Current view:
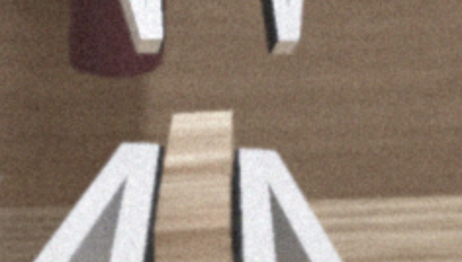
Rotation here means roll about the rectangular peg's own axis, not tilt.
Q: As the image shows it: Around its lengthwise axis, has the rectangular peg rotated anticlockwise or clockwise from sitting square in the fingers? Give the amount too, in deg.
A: Anticlockwise, 7 degrees
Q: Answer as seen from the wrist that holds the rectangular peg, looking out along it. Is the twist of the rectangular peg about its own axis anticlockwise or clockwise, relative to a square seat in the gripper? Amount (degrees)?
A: Anticlockwise, 7 degrees
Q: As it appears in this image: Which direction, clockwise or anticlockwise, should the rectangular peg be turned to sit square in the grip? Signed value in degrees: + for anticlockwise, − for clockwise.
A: -7
